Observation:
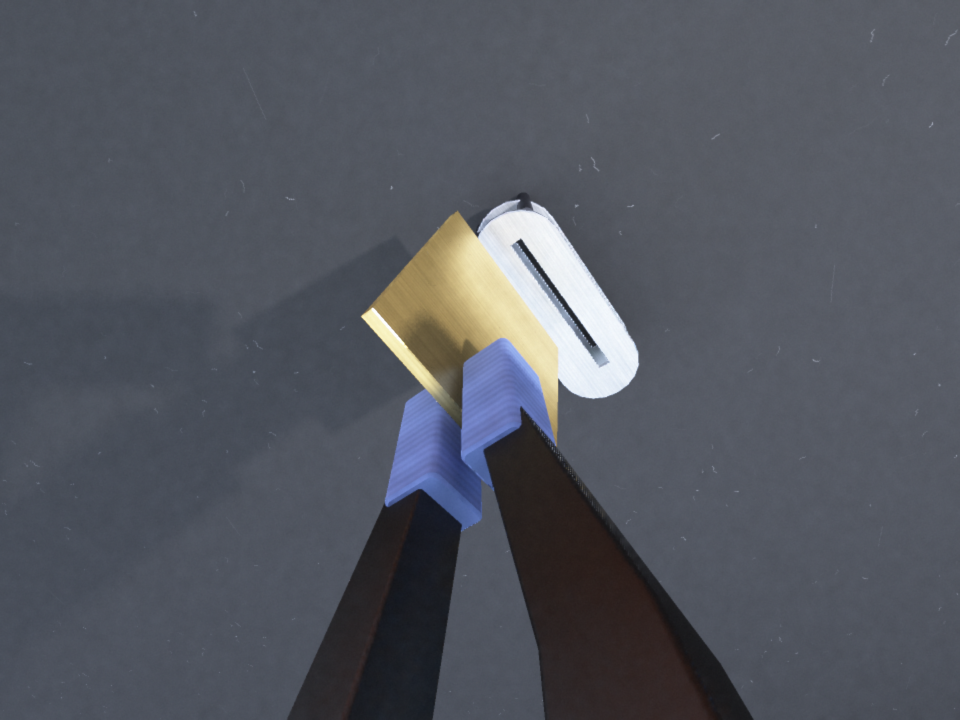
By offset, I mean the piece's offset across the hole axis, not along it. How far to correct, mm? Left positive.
-16.0 mm
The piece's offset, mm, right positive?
-16.0 mm
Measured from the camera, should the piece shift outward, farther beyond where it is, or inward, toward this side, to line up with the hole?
Outward
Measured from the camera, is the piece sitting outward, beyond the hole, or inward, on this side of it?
Inward
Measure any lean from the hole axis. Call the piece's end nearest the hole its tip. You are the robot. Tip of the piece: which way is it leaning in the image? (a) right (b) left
a
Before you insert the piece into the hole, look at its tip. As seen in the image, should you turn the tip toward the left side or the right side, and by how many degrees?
The left side, 6 degrees
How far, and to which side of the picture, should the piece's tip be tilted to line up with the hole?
6° to the left
